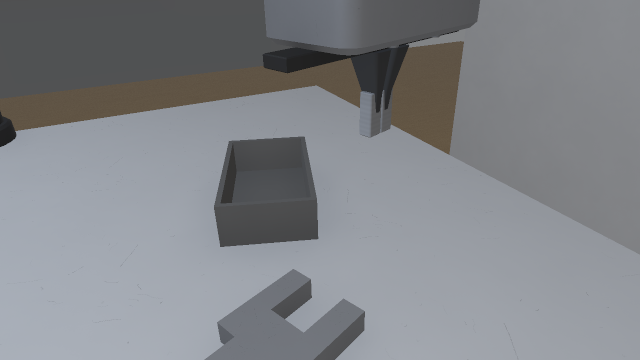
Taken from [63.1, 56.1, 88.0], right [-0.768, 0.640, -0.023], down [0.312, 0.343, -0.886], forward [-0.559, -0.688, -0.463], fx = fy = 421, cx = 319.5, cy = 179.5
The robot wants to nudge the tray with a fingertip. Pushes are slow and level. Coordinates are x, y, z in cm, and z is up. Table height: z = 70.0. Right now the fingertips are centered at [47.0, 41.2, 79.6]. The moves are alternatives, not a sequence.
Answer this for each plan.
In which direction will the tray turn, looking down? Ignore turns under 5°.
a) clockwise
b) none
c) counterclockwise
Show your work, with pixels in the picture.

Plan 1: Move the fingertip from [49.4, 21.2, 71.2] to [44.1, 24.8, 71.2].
Center of mass: [268, 188]
Path: [197, 165] to [266, 160]
Looking along the push, its line passes 5.6 cm left of the center of mass.
Pushing on the left turns it clockwise.
Answer: a

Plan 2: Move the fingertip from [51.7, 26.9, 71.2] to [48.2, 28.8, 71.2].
Center of mass: [268, 188]
Path: [202, 195] to [252, 190]
Looking along the push, its line passes 0.1 cm left of the center of mass.
That leaves almost no lever to turn it.
Answer: b

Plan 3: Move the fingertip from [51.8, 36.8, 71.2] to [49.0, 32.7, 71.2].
Center of mass: [268, 188]
Path: [268, 252] to [269, 212]
The line of the push goes through the center of mass.
That leaves almost no lever to turn it.
Answer: b

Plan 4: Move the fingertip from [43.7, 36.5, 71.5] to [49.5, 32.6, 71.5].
Center of mass: [268, 188]
Path: [355, 203] to [263, 210]
Looking along the push, its line passes 3.9 cm left of the center of mass.
Pushing on the left turns it clockwise.
Answer: a

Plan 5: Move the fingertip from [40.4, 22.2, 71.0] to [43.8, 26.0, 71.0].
Center of mass: [268, 188]
Path: [282, 144] to [276, 165]
The line of the push goes through the center of mass.
That leaves almost no lever to turn it.
Answer: b

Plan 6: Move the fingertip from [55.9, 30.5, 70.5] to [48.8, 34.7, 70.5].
Center of mass: [268, 188]
Path: [171, 243] to [287, 230]
Looking along the push, its line passes 5.3 cm right of the center of mass.
Pushing on the right turns it counterclockwise.
Answer: c
